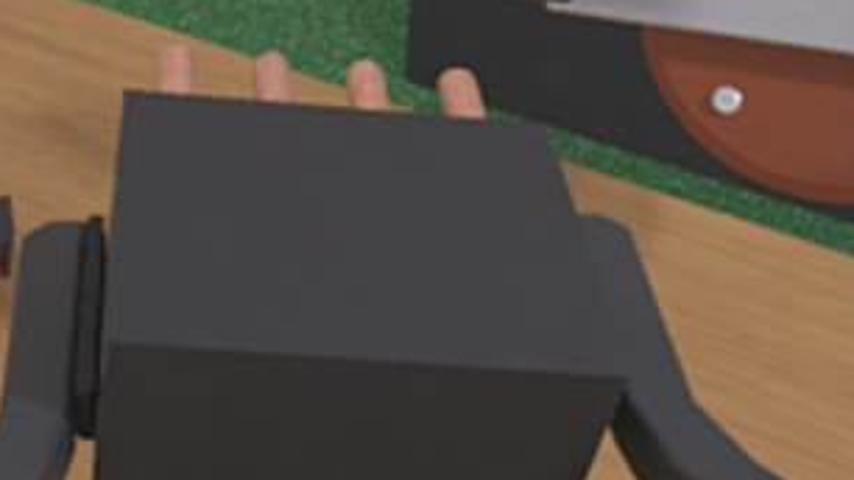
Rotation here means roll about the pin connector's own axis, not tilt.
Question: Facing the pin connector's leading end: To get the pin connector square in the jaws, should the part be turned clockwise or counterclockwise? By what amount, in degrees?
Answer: clockwise, 7°

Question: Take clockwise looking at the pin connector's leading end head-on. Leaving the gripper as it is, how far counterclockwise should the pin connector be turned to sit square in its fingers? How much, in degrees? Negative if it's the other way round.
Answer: -7

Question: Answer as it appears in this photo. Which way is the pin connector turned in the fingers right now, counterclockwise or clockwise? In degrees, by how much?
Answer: clockwise, 7°

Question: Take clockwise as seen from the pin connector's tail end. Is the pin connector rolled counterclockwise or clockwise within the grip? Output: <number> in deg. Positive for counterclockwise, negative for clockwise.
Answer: -7
